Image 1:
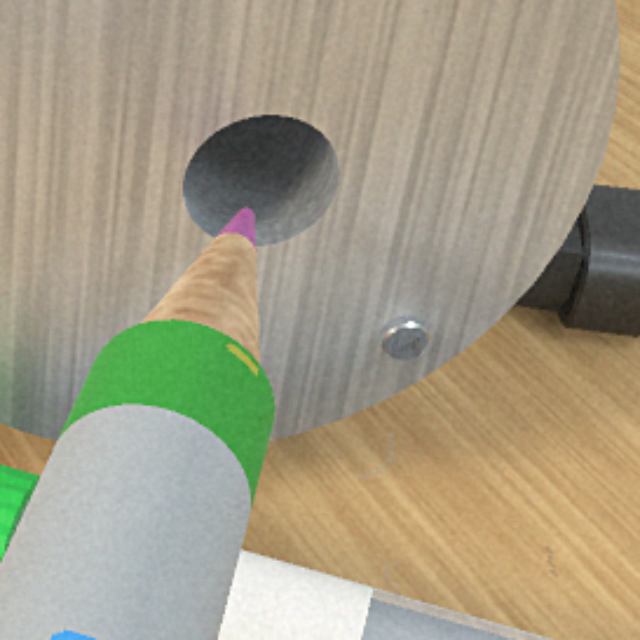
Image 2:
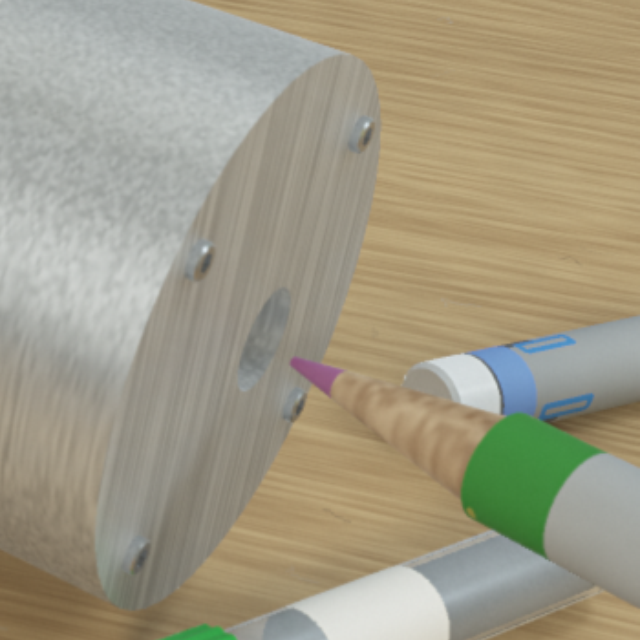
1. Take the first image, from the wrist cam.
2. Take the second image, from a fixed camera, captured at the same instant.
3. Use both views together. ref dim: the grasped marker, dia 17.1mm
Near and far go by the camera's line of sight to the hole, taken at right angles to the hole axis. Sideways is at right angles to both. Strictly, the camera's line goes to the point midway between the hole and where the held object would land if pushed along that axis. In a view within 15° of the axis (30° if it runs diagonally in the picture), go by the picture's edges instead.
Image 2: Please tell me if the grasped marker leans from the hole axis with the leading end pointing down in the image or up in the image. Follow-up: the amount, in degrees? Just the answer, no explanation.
Up, 4°

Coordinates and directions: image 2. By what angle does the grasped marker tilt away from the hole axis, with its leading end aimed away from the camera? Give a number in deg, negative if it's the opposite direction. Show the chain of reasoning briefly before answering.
If it were straight, the grasped marker would be seen about 75° from end-on
It's seen about 56° from end-on
Its back end leans 75 - 56 = 19° closer to the camera, so its leading end points farther from the camera
So: +19

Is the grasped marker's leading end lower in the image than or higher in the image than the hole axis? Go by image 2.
Lower

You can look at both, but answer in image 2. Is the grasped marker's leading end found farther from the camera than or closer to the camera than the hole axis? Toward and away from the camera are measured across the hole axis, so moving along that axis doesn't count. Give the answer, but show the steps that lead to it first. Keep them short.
Image 2: leading end at x=293, y=361, hole at x=264, y=339
Image 1: leading end at x=246, y=214, hole at x=260, y=182
Let g be the gap along the axis, d the offset away from image 2's camera, and s the offset downward in image 2
s ≈ 1.5 mm
In image 2 it looks 5.5 mm out along the axis: 0.96 g + 0.28 d = 5.5
In image 1 it looks -2.5 mm across the axis (right is positive): 0.62 d - 0.78 s = -2.5
Solving: g = 6.4 mm, d = -2.1 mm
So: Closer

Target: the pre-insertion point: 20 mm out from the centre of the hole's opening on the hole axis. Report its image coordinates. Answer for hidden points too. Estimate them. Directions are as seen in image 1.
x=290, y=285

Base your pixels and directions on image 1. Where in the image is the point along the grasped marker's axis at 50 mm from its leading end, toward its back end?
x=155, y=469

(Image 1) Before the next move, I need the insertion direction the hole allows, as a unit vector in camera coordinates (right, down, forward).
[0.02, -0.62, 0.78]

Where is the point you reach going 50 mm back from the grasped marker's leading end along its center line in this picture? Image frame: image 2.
x=564, y=499

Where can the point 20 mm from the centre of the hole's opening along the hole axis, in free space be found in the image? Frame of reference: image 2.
x=381, y=387

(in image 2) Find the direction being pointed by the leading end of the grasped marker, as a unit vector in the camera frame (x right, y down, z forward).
[-0.58, -0.35, 0.74]

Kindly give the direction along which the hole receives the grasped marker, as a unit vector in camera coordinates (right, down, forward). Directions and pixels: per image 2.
[-0.80, -0.35, 0.49]

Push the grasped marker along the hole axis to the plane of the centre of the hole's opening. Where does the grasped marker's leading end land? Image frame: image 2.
x=257, y=346

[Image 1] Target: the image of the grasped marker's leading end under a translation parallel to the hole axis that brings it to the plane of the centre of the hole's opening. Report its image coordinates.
x=238, y=184
